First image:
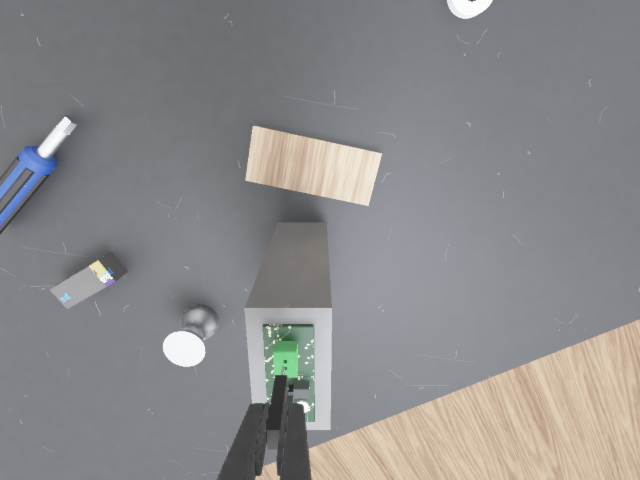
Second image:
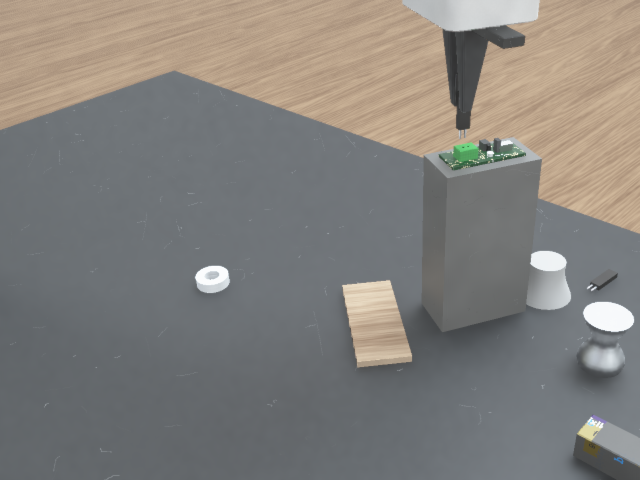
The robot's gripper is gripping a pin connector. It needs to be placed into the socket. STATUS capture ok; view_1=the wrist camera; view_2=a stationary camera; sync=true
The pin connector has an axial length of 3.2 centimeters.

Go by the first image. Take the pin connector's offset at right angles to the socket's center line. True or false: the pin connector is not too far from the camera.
True
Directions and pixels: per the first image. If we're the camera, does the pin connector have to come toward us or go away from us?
away from us
